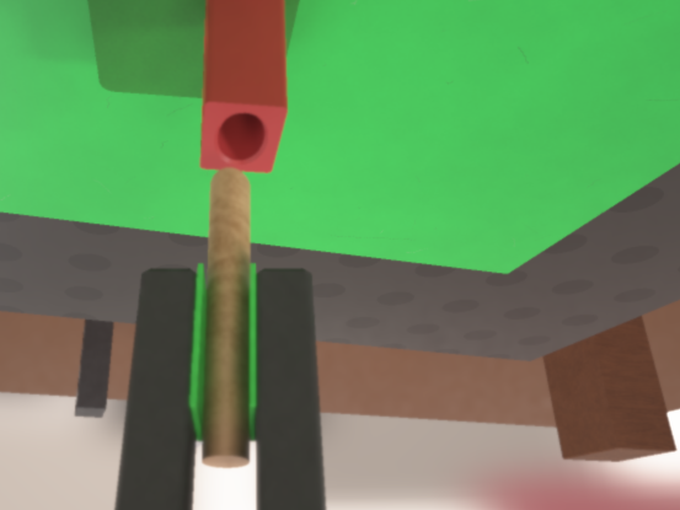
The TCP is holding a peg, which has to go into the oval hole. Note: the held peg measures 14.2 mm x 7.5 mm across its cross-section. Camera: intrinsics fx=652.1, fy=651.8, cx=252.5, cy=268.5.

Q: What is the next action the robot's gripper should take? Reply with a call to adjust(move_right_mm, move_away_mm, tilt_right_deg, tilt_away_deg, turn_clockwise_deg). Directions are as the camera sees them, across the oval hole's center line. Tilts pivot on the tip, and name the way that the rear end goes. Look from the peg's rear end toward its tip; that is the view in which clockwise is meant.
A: adjust(1.9, 0.2, 0, 0, 7)
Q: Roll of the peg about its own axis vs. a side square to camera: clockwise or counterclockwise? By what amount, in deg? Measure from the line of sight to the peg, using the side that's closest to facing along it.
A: Counterclockwise, 2.3 degrees
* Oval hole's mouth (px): (241, 140)
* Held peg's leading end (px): (230, 188)
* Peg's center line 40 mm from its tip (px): (226, 402)
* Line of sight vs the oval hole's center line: 54.4 degrees
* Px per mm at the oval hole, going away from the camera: 3.1
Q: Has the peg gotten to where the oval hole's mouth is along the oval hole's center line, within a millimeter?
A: No
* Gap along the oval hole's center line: 11.0 mm
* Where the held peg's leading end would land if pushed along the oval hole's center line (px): (231, 139)
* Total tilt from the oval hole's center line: 0.2 degrees
